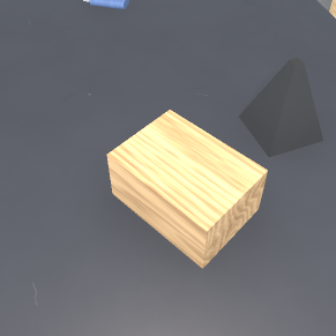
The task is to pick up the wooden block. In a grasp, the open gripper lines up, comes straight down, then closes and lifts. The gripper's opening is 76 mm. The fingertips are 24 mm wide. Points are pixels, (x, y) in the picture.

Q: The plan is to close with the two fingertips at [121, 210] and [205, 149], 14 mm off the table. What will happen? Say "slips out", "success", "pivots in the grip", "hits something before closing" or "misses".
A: success
